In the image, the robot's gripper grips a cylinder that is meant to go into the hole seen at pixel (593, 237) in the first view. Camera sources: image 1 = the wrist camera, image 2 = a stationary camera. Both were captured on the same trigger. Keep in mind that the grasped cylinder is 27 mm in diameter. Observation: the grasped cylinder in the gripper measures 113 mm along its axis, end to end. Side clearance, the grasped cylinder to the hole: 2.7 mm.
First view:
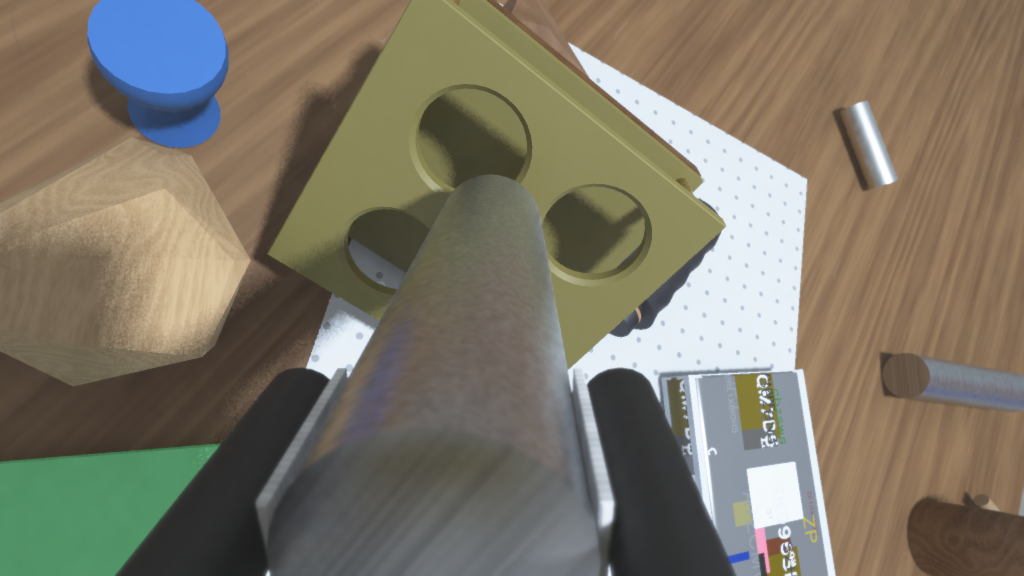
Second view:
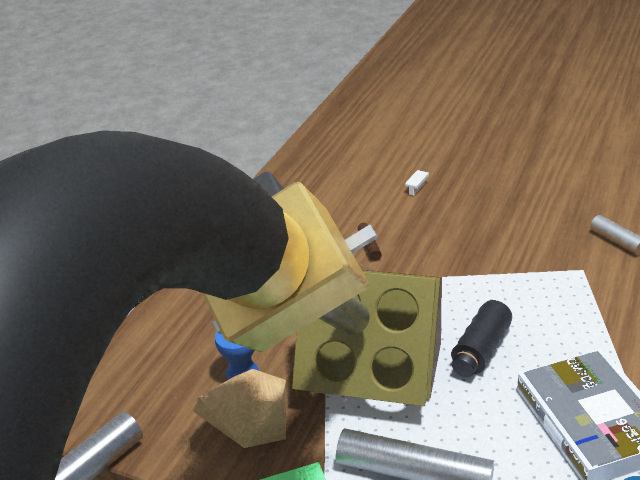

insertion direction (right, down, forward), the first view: [0.08, -0.54, 0.84]
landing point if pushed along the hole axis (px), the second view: [357, 315]
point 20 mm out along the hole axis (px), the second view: [392, 312]
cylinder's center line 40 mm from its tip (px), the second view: [339, 308]
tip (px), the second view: [352, 317]
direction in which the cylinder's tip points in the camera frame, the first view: [0.00, -0.35, 0.94]
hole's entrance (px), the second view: [396, 310]

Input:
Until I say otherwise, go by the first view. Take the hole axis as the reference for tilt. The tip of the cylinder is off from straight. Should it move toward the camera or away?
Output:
toward

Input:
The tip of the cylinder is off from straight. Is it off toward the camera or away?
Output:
away
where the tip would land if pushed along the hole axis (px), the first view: [498, 196]
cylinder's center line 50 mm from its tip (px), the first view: [480, 290]

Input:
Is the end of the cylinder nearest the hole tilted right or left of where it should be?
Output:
left

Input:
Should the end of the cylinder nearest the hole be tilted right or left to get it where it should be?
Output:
right

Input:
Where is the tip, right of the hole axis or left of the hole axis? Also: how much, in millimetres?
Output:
left, 29.6 mm
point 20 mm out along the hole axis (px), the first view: [595, 271]
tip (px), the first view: [491, 224]

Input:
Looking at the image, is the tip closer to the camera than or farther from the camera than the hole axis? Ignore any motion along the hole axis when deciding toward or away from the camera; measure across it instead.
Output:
closer

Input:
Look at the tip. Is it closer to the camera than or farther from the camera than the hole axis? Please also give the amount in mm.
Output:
closer, 11.5 mm
